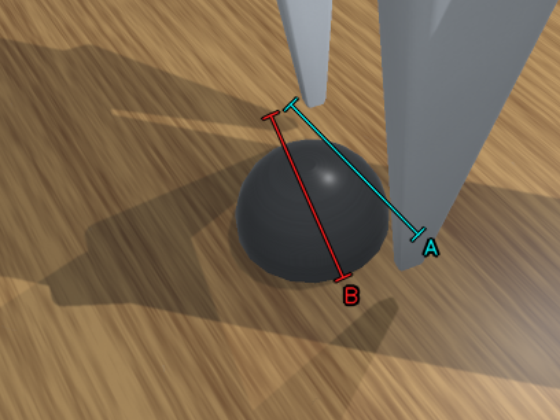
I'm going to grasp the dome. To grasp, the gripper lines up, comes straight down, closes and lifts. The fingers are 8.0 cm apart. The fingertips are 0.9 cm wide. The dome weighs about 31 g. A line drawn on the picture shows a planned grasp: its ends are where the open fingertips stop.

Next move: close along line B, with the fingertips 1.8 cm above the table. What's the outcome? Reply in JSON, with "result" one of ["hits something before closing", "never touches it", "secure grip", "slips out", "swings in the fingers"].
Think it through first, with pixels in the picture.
Open fingertips: (270, 115) and (343, 277)
Way in: clear.
The fingers overlap it by 1.1 cm from their tips.
They meet a corner or a slope.
That's too steep for friction to hold.
Answer: {"result": "slips out"}
